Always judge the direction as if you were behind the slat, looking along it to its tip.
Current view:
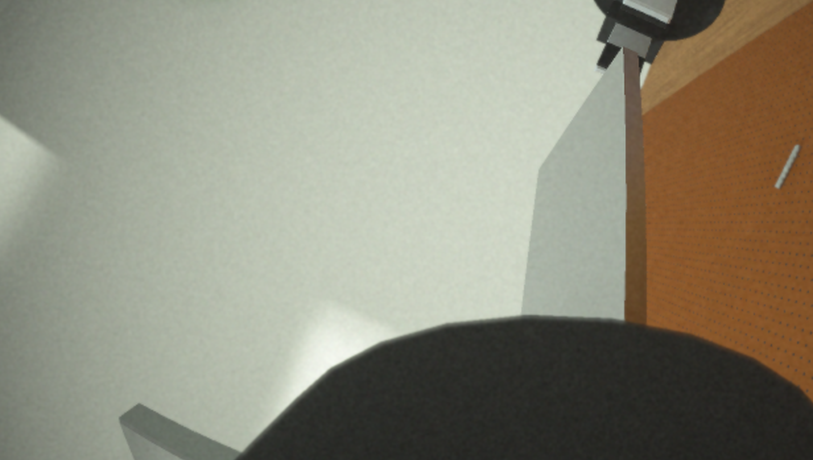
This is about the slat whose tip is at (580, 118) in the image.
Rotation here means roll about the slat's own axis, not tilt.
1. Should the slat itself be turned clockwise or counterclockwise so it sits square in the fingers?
Counterclockwise
